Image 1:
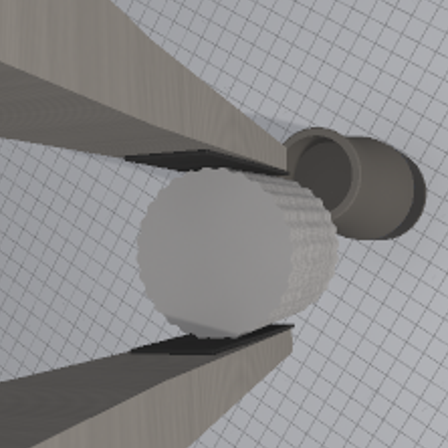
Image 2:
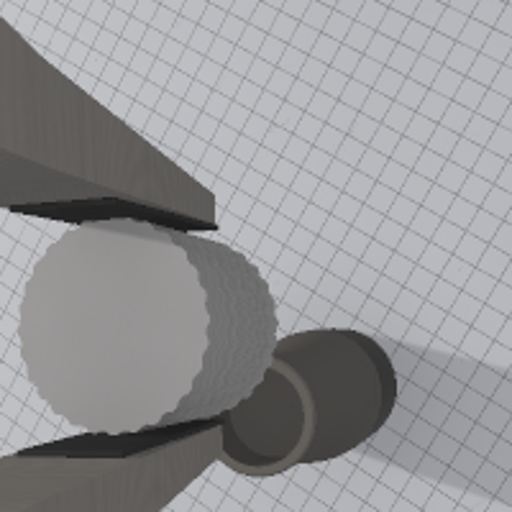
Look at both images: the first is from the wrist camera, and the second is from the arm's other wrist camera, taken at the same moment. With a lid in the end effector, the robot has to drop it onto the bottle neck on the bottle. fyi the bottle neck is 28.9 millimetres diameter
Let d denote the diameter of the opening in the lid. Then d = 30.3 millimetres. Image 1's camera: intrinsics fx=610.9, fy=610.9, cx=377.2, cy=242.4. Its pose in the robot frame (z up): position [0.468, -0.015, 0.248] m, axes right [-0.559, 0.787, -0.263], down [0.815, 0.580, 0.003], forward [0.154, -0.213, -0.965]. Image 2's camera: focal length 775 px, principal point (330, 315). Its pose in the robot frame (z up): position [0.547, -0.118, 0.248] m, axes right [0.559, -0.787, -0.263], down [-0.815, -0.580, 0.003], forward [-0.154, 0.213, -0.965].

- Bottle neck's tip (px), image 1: (314, 175)
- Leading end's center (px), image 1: (272, 247)
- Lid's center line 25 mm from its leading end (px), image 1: (223, 252)
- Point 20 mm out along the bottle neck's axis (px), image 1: (287, 167)
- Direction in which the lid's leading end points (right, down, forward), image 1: [0.24, -0.03, 0.97]
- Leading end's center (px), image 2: (195, 327)
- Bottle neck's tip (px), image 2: (255, 416)
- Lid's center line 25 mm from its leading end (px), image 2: (125, 325)
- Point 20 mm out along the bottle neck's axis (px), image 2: (221, 428)
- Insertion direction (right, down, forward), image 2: [0.26, 0.00, 0.96]
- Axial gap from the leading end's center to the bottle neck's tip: 31.1 mm
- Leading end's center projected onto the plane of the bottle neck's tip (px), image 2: (252, 325)
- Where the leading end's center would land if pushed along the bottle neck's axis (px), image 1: (317, 246)

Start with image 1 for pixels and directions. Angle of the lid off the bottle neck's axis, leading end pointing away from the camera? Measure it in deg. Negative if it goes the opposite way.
2

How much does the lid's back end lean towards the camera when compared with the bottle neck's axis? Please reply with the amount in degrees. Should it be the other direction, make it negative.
2

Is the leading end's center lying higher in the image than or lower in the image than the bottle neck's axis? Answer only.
Lower
